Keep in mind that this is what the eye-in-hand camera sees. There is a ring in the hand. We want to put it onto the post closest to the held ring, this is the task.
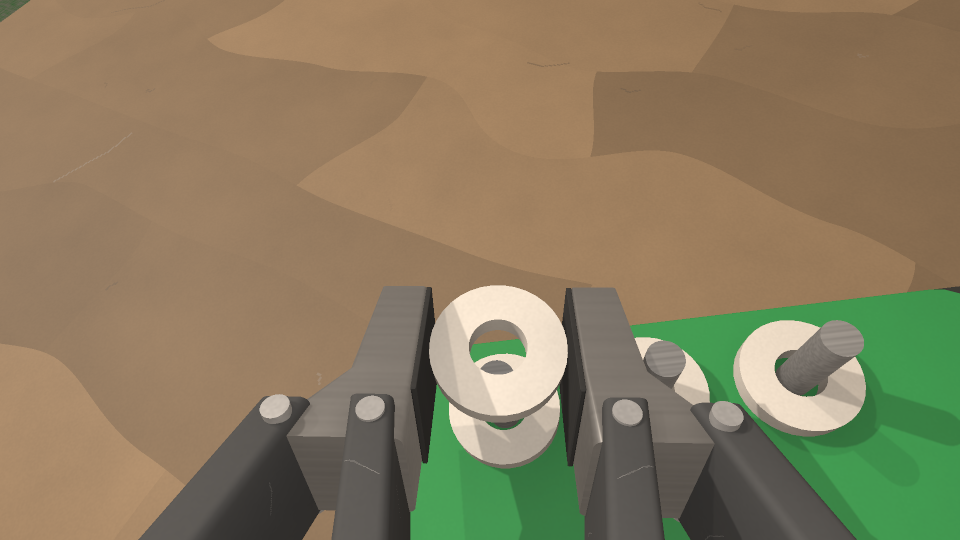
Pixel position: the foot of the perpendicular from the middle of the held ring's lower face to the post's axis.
(493, 369)
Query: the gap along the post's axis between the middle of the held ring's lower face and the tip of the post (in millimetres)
5.3 mm
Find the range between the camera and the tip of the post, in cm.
11.6 cm
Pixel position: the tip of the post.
(495, 378)
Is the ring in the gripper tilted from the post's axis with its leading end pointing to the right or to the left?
Left
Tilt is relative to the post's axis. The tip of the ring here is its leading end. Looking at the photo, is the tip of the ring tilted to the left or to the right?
To the left.
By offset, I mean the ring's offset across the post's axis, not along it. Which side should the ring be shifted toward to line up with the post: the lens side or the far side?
the lens side
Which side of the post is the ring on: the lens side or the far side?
the far side
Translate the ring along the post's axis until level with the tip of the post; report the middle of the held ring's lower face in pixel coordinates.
(500, 364)
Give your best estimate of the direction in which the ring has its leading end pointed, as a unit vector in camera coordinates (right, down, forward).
[0.03, 0.50, 0.87]
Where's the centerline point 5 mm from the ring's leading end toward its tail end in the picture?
(498, 347)
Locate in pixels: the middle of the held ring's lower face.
(498, 356)
